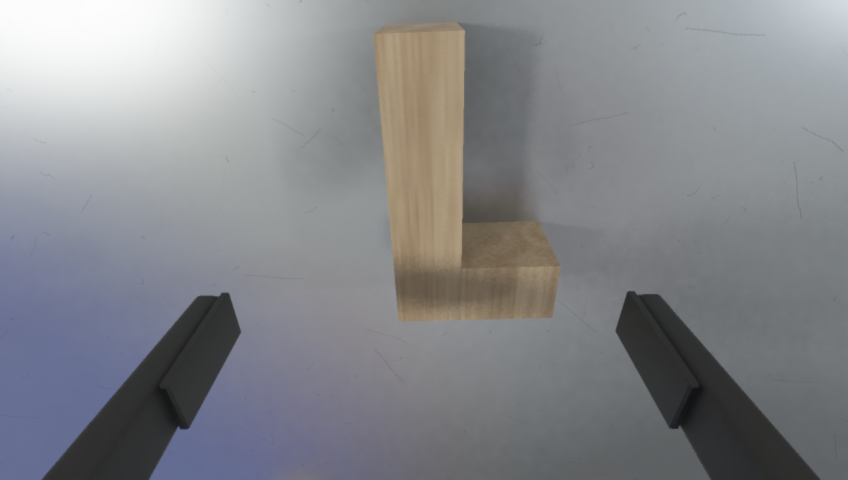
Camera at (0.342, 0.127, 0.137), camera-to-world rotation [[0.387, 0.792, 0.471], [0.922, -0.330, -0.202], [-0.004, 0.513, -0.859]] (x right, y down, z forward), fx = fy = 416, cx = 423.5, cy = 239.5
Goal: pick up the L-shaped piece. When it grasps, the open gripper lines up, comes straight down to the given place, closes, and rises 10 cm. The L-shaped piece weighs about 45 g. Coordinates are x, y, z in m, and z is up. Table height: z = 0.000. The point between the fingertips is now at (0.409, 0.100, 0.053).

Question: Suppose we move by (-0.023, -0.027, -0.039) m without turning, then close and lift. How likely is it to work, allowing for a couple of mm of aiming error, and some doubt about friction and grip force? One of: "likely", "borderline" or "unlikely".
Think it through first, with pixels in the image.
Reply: Open fingertips: (173, 210) and (476, 208)
Their height above the table: 0.013 m
Way in: clear.
The fingers overlap it by 0.016 m from their tips.
Width at the pads: 0.020 m
Once gripped, the pads press on it head-on.
Weight: about 45 g
Center of mass: (446, 207), 0.006 m horizontally from the middle of where it's gripped
The pads can hold that.
Answer: likely
